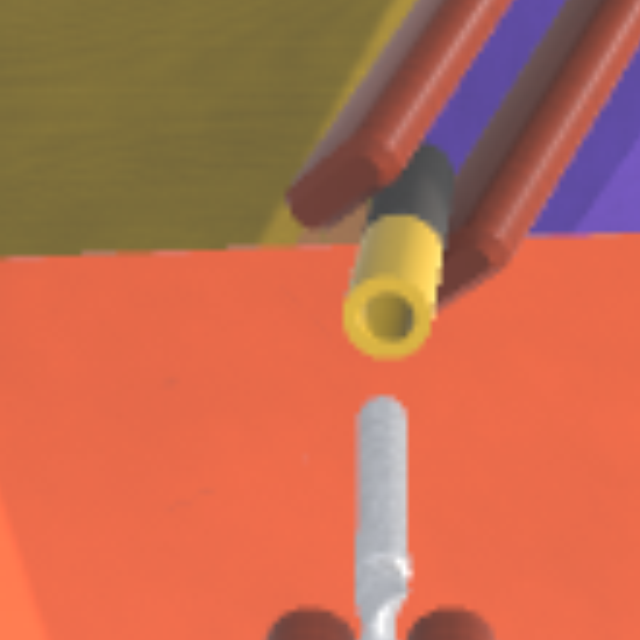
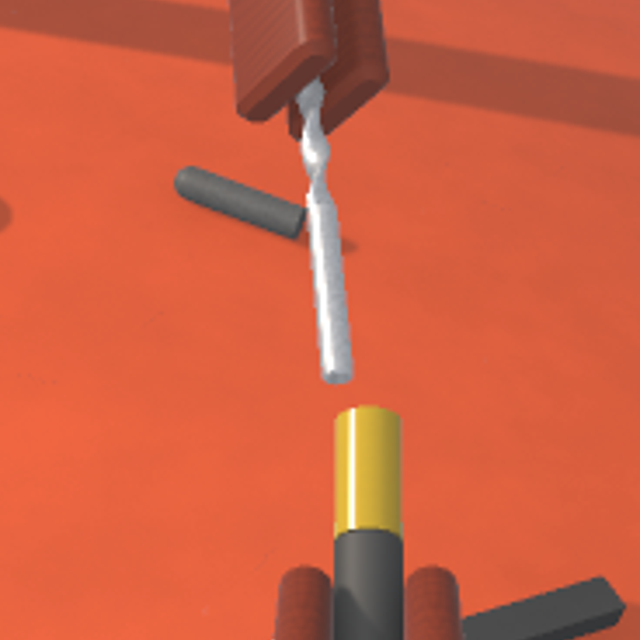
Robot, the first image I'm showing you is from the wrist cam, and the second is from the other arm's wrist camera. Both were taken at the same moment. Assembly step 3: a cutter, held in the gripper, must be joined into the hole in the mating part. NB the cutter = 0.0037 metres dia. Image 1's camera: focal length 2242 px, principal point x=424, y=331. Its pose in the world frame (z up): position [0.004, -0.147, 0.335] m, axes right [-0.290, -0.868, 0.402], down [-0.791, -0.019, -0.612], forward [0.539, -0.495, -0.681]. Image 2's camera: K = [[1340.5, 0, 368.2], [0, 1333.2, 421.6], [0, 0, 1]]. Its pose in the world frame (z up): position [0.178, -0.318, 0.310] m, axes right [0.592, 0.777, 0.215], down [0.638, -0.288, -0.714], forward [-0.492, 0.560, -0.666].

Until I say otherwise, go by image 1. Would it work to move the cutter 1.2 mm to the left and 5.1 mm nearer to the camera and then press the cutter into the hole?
Not yet. Swing the cutter's tail end 5° to the left, pivoting on its leading end. Then make that move, and guide it straight in.
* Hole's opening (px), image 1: x=387, y=317
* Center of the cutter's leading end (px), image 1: x=382, y=415
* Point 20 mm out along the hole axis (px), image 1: x=364, y=425
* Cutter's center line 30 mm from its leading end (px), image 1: x=382, y=628
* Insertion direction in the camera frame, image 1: [0.07, -0.40, 0.91]
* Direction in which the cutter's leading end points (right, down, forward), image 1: [-0.02, -0.44, 0.90]
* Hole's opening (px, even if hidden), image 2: x=368, y=421
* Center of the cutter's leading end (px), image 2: x=338, y=379
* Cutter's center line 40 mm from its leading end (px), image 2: x=311, y=104
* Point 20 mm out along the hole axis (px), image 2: x=368, y=269
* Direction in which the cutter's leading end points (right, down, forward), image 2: [0.10, 0.90, -0.42]
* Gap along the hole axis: 7.3 mm
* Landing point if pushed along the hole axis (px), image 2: x=337, y=435
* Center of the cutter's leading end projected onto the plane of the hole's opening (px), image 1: x=389, y=376
